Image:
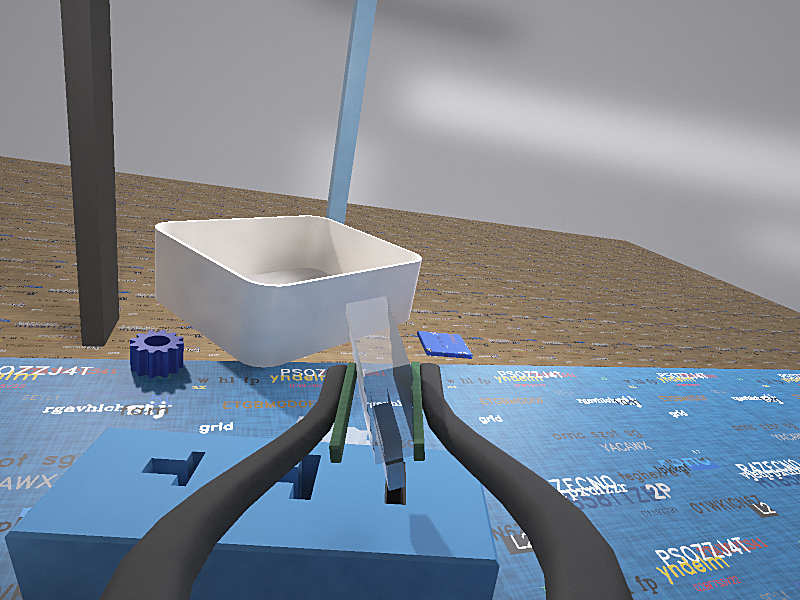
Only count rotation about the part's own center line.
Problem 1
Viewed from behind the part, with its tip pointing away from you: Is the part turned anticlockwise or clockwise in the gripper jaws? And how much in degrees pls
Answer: 14 deg anticlockwise

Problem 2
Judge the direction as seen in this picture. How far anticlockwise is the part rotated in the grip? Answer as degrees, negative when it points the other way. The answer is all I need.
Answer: 14

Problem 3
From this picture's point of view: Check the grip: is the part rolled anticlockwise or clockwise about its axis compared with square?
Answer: anticlockwise

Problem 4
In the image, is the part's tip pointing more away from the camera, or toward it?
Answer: away
